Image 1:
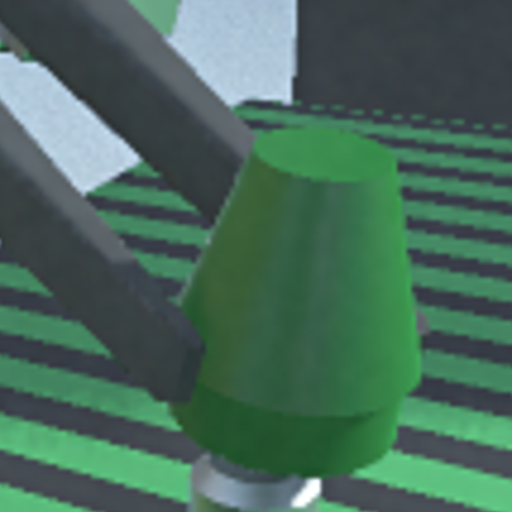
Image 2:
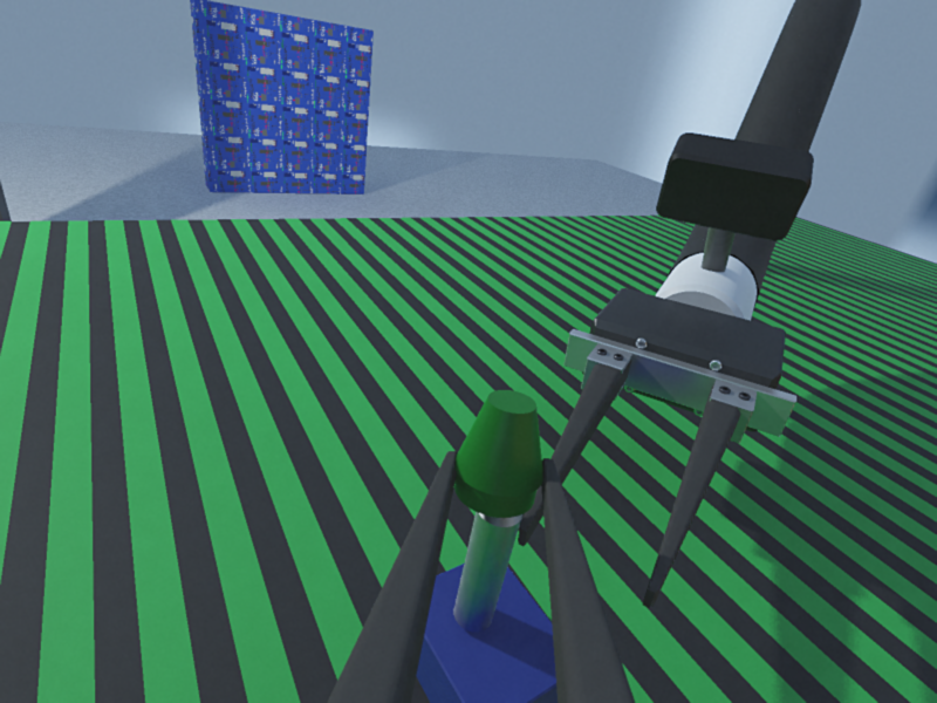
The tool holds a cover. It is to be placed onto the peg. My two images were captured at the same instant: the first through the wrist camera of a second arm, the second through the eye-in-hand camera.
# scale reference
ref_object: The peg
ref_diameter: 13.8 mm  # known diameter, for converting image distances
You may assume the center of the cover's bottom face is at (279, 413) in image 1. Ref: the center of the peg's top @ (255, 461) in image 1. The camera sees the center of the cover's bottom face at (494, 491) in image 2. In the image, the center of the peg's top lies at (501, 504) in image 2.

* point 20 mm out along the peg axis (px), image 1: (264, 288)
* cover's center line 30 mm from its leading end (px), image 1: (323, 154)
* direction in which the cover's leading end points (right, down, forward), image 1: [-0.02, 0.89, 0.46]
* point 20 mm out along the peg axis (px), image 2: (514, 453)
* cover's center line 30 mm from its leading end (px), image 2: (512, 401)
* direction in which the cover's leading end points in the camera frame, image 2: [-0.14, 0.91, 0.38]
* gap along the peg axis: 0.49 cm
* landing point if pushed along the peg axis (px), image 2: (491, 503)
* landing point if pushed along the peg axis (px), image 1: (277, 454)
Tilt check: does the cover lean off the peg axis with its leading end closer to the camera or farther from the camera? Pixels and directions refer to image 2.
closer
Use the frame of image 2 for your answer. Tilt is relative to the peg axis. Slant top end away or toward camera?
toward
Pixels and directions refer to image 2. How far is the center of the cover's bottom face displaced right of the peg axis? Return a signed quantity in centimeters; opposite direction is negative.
-0.29
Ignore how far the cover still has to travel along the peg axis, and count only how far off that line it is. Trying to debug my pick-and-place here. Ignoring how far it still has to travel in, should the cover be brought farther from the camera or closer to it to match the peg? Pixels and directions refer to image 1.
Closer
